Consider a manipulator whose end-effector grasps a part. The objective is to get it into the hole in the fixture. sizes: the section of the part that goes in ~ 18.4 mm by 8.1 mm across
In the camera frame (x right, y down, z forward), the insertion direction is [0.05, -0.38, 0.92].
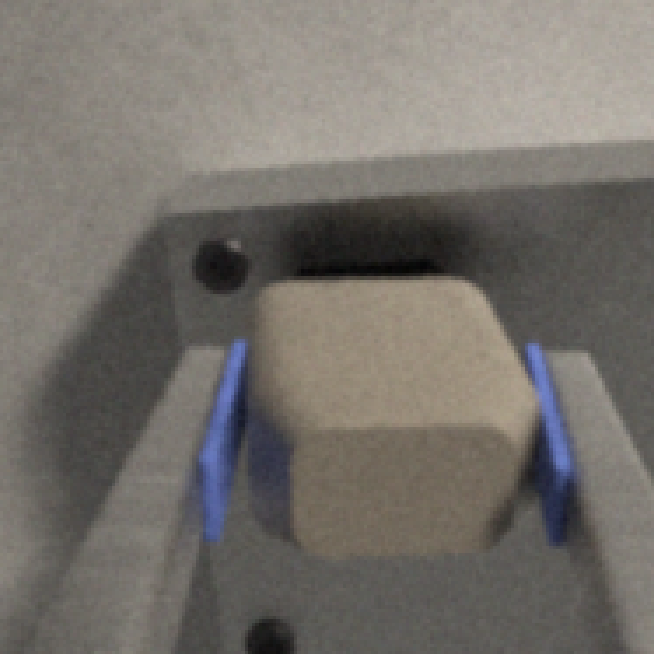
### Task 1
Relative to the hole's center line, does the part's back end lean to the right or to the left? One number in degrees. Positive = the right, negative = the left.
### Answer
6

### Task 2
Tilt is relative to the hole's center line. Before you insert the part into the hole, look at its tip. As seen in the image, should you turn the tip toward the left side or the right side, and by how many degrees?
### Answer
The right side, 6 degrees

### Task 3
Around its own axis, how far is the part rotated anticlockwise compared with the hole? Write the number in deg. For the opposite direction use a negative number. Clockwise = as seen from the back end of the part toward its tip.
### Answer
-5

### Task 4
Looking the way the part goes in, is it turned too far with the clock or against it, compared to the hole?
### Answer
With it
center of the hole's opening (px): [368, 303]
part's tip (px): [358, 316]
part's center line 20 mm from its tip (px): [378, 390]
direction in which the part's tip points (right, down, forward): [-0.05, -0.37, 0.93]
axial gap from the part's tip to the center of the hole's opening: 4.4 mm
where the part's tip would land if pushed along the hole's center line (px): [359, 302]
